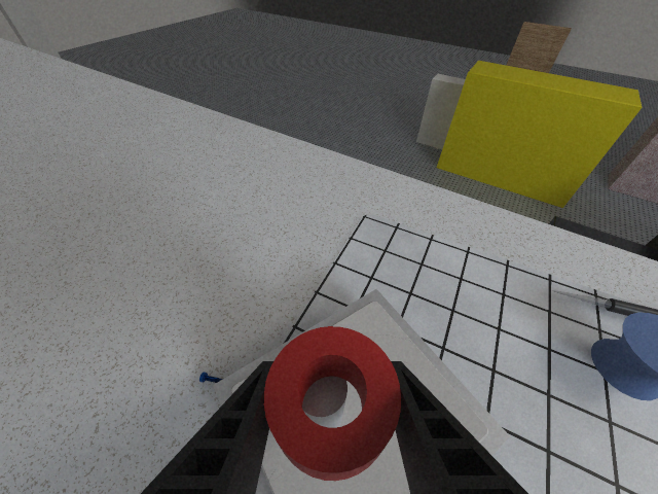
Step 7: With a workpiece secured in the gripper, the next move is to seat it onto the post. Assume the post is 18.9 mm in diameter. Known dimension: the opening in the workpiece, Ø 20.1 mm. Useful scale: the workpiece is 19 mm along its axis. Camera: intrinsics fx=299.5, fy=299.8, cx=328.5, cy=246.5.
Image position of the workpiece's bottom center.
(331, 406)
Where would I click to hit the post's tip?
(320, 387)
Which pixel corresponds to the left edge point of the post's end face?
(294, 386)
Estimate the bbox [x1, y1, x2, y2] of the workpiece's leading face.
[273, 350, 391, 480]
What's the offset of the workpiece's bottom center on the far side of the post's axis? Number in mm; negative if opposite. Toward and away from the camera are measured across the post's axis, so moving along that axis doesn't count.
-6.3
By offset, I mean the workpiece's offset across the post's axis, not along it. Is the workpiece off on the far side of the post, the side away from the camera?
No
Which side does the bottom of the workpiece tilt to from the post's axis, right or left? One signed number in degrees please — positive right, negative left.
1.0
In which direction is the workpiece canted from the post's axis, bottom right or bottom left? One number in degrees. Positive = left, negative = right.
-1.0
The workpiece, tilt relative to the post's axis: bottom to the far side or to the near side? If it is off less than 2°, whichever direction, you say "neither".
neither
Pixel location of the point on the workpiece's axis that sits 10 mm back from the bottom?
(332, 397)
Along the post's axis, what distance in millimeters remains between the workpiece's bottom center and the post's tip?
0.6 mm
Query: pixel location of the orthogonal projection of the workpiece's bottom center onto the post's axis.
(320, 386)
